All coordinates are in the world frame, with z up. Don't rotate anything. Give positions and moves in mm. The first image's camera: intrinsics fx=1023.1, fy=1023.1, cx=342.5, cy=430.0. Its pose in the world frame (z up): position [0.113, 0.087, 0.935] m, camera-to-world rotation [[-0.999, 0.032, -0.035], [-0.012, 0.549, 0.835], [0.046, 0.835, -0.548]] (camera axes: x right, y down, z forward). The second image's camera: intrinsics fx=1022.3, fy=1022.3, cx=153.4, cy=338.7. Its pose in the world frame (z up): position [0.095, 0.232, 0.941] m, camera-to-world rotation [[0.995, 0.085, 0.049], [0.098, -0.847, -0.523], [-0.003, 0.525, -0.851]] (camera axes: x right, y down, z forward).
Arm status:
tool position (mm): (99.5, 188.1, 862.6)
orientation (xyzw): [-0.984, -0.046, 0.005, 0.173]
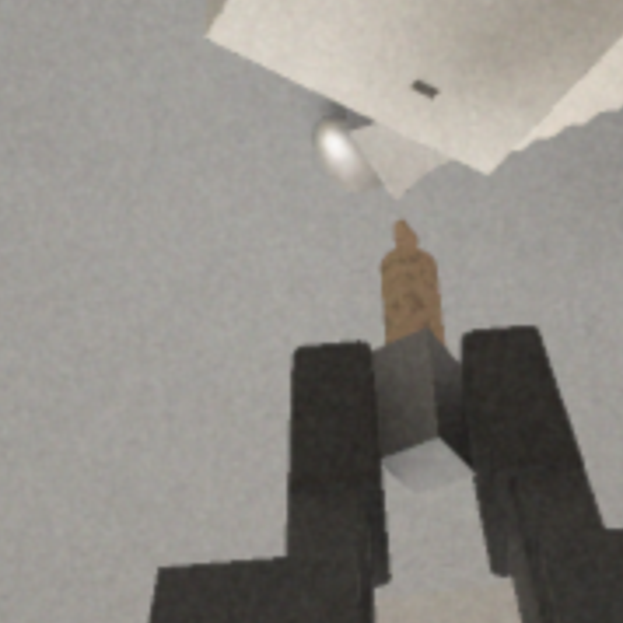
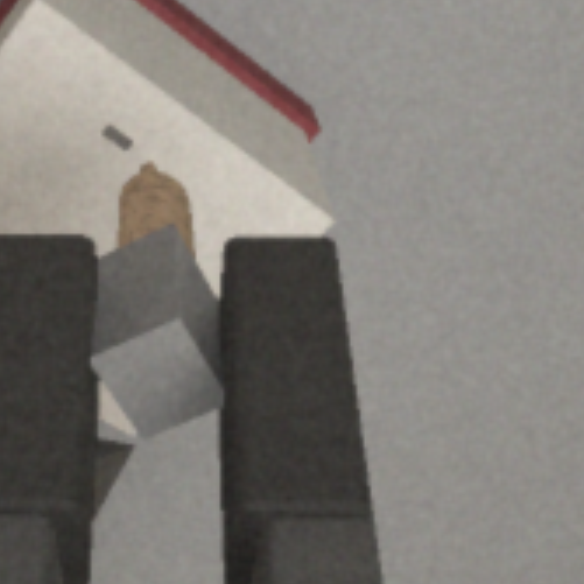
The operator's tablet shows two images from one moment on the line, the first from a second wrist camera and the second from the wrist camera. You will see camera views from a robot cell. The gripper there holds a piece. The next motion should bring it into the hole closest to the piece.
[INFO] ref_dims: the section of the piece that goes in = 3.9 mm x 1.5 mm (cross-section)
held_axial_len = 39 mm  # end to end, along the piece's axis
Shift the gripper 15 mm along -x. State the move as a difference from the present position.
(-15.0, 0.0, 0.0)
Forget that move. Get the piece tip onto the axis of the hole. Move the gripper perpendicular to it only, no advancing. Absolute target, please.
(95.1, 183.5, 862.6)
